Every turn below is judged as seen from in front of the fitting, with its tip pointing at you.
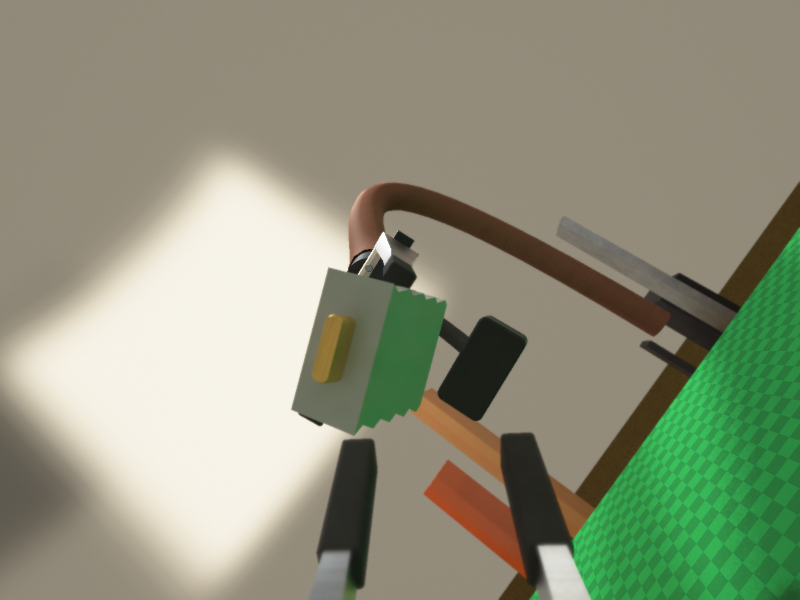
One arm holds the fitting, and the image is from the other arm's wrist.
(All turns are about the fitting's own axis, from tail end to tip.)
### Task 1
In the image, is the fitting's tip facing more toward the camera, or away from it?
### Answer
Toward

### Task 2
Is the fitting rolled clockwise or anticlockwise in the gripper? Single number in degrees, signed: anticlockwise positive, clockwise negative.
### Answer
19
